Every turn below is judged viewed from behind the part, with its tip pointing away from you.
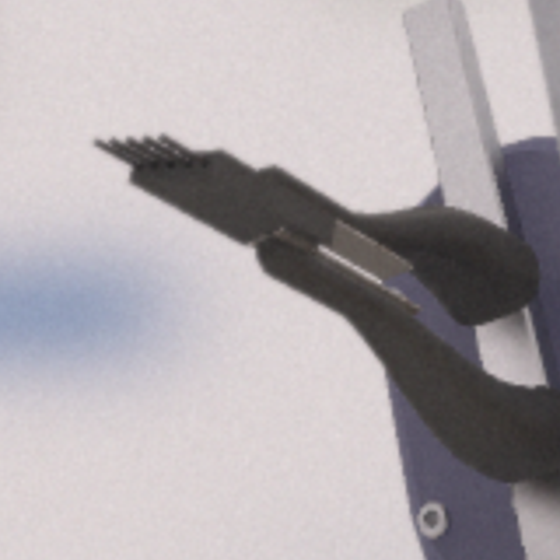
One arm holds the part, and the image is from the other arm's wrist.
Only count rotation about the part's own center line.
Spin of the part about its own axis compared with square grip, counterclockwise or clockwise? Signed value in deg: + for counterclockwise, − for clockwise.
22
